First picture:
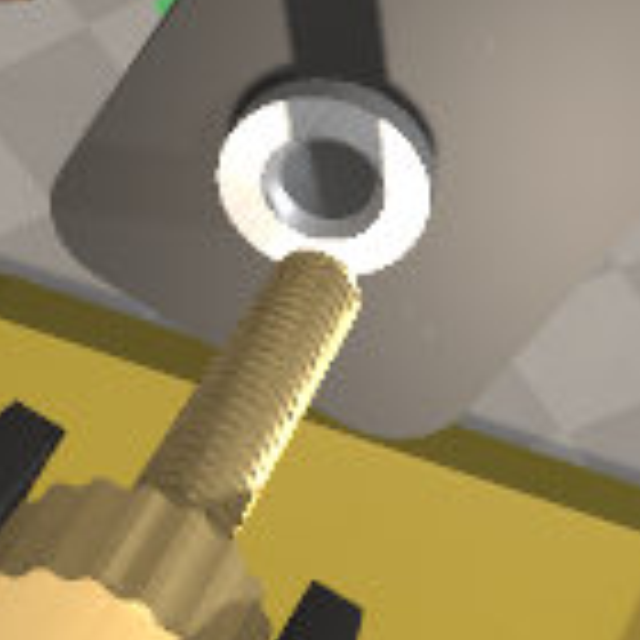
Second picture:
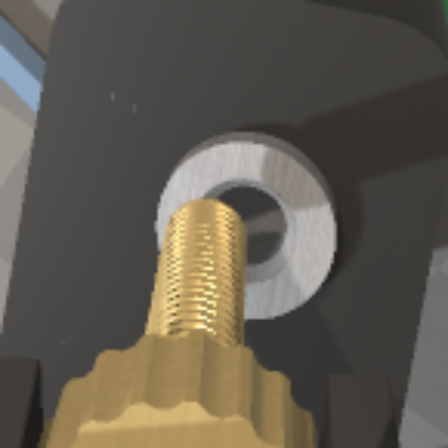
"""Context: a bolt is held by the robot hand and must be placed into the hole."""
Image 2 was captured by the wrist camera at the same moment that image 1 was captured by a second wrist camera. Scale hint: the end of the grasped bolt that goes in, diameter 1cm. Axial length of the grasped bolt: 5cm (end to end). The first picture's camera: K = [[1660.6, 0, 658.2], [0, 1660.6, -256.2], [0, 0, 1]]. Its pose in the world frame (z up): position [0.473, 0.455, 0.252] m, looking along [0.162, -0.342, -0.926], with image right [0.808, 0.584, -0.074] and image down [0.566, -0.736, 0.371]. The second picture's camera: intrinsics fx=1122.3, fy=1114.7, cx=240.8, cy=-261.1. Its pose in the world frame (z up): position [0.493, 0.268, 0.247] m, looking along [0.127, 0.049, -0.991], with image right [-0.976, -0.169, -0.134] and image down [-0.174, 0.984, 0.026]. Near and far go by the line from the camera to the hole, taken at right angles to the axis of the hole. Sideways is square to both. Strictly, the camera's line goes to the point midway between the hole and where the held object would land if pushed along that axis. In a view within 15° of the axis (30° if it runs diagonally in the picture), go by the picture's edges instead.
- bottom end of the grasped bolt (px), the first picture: (316, 287)
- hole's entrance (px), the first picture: (323, 188)
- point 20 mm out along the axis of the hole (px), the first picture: (269, 316)
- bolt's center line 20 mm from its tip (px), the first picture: (237, 421)
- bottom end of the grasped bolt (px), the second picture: (205, 236)
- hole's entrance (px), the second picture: (245, 231)
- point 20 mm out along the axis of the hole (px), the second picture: (221, 314)
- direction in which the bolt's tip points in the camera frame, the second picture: [0.02, -0.04, 1.00]
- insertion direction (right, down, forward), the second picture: [0.13, -0.03, 0.99]
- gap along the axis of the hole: 9.8 mm
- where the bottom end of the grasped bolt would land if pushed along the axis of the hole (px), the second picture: (218, 200)
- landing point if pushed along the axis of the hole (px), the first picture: (340, 226)
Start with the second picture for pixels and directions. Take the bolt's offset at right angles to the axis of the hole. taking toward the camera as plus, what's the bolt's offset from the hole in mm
+2.6 mm
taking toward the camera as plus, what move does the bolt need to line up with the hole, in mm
-2.6 mm
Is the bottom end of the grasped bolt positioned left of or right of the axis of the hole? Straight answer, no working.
left
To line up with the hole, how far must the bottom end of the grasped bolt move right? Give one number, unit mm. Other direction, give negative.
4.5
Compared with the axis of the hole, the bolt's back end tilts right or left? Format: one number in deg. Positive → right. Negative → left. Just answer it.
6.5
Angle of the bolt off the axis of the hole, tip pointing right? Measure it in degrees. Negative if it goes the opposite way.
-6.5
